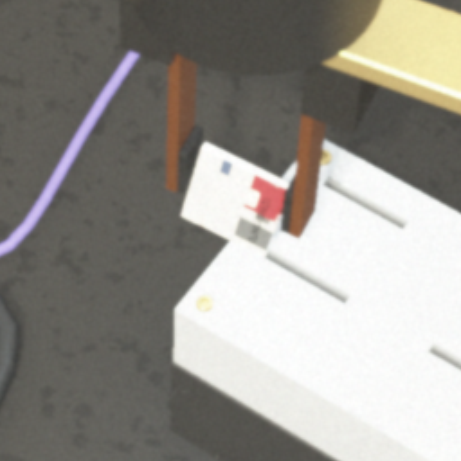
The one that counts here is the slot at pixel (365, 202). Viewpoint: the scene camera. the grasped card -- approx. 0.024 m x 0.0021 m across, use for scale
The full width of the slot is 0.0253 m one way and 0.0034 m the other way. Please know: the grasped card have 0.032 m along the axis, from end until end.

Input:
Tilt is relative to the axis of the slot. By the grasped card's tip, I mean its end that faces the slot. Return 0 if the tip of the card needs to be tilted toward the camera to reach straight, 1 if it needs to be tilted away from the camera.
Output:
0
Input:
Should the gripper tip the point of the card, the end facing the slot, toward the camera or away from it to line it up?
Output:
Toward the camera
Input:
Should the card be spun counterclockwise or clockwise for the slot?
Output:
Clockwise
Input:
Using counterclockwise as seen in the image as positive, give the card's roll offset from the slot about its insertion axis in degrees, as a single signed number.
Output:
9
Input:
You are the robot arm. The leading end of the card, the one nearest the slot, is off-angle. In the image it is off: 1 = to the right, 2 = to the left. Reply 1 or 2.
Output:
2
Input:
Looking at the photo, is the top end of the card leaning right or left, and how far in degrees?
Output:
Right, 9°
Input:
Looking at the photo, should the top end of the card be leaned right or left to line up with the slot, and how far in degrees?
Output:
Left, 9°
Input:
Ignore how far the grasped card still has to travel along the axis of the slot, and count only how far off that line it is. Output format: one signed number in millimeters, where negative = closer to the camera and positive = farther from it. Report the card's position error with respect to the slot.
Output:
-20.7
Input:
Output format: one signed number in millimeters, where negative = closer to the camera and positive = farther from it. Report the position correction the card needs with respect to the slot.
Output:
20.7
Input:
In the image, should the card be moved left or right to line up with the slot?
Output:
Right
